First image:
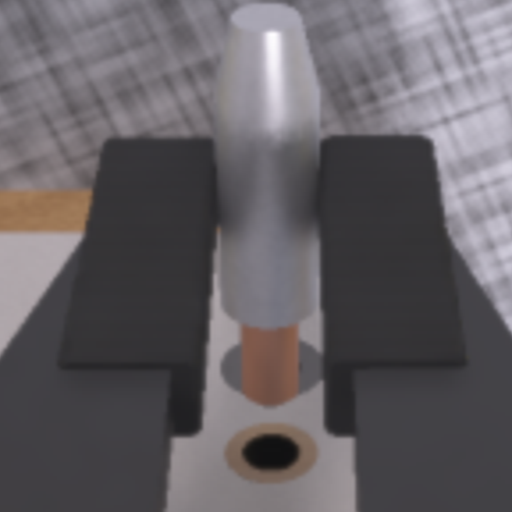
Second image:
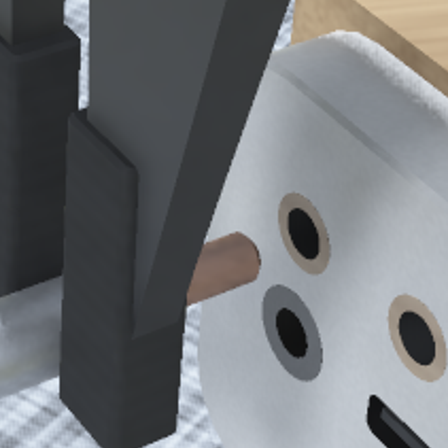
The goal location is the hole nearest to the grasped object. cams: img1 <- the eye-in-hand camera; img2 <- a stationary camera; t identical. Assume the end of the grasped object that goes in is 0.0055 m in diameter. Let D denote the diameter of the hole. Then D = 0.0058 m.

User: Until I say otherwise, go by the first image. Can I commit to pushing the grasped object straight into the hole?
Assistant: Yes. It's lined up and straight, so push it straight in.
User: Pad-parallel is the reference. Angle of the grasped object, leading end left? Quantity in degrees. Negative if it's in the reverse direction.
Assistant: 0
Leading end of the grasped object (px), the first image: (270,394)
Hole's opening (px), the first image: (271,452)
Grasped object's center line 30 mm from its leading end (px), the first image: (267,120)
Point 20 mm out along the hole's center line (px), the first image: (269,281)
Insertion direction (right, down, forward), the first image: [0.00, 0.89, 0.45]
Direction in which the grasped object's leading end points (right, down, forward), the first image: [0.00, 0.89, 0.45]
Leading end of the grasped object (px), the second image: (250,254)
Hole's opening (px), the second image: (303,233)
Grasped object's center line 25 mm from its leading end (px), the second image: (43,332)
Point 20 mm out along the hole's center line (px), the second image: (145,293)
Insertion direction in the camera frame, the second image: [0.83, -0.26, 0.49]
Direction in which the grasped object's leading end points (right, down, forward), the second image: [0.83, -0.26, 0.49]
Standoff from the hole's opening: 0.70 cm
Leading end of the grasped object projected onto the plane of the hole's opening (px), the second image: (303,234)
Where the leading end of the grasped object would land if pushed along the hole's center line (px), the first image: (271,452)
